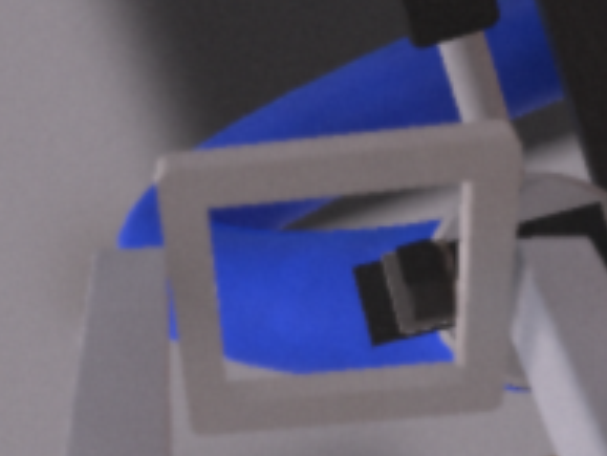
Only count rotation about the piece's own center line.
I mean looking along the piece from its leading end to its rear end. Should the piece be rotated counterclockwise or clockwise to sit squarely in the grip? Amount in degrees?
Counterclockwise, 5.1°
